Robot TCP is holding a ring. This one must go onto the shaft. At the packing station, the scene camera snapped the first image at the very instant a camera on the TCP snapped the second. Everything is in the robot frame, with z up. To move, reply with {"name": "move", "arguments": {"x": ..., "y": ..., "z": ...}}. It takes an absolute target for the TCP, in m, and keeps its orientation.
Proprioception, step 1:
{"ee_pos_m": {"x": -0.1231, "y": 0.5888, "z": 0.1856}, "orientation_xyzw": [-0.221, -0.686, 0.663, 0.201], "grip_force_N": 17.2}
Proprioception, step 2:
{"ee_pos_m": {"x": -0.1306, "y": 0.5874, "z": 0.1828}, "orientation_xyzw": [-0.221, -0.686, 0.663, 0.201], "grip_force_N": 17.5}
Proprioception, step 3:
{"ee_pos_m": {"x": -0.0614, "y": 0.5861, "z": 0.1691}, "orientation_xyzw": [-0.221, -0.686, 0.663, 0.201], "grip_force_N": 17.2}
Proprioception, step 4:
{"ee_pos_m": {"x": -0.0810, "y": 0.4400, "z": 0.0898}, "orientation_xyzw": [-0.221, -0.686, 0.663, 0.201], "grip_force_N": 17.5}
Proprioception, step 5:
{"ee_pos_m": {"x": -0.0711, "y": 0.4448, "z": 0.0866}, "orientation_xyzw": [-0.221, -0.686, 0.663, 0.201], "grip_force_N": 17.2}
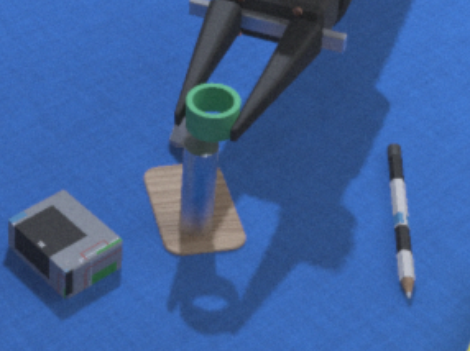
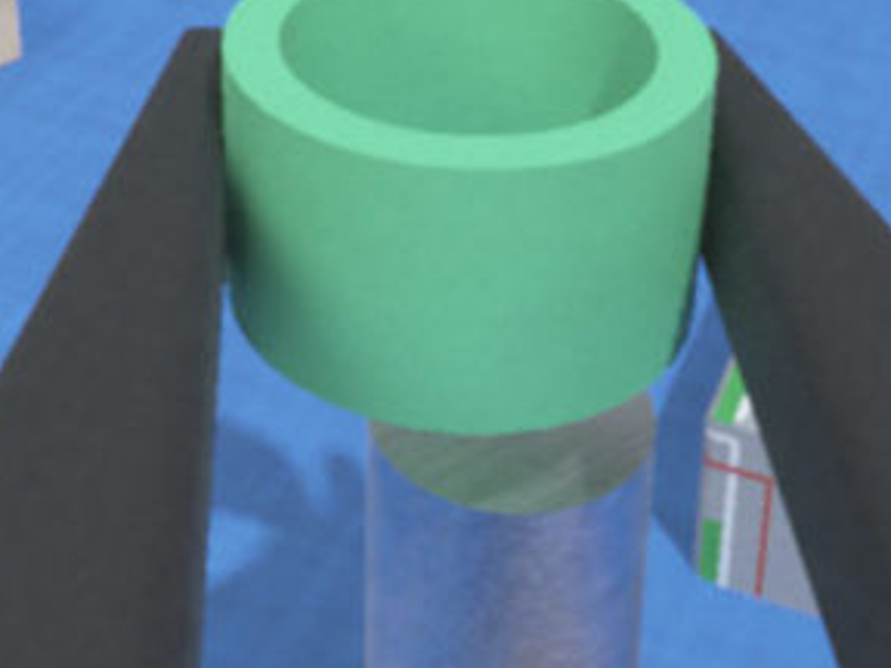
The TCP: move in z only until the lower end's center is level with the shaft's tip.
{"name": "move", "arguments": {"x": -0.0711, "y": 0.4448, "z": 0.0741}}
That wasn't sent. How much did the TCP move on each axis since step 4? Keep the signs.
{"x": 0.0099, "y": 0.0048, "z": -0.0032}
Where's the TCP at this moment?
{"x": -0.0711, "y": 0.4448, "z": 0.0866}
